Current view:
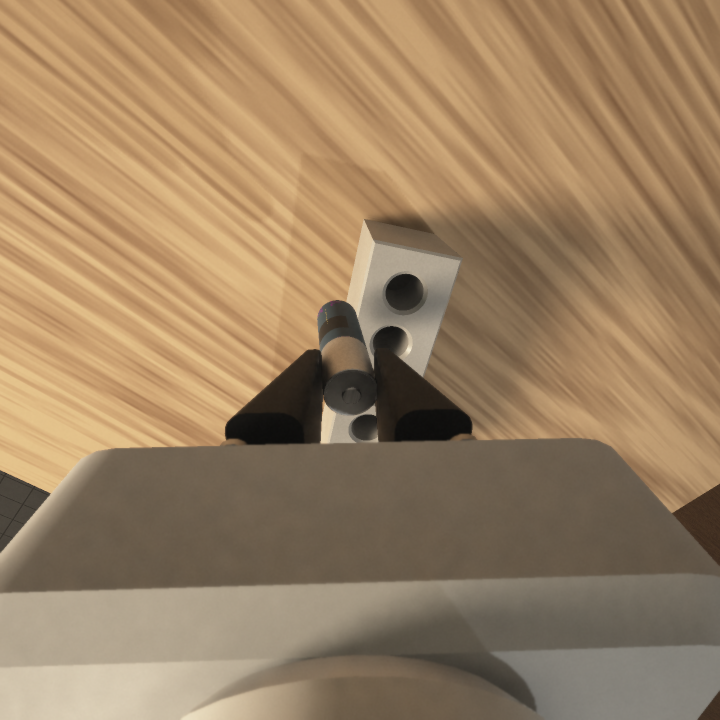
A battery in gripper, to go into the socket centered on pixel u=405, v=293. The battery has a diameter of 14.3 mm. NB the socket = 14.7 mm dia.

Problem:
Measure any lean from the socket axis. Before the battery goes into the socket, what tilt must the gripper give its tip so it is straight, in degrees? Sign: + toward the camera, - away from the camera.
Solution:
-2°

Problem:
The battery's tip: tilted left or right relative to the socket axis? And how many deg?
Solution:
3 degrees left
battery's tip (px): (337, 318)
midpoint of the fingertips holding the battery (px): (348, 370)
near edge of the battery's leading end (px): (331, 300)
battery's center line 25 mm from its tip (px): (342, 349)
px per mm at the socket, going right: 2.6
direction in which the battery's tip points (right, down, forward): [-0.11, -0.48, 0.87]
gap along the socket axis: 10.6 mm
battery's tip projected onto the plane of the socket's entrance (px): (336, 308)
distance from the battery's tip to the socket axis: 26.7 mm
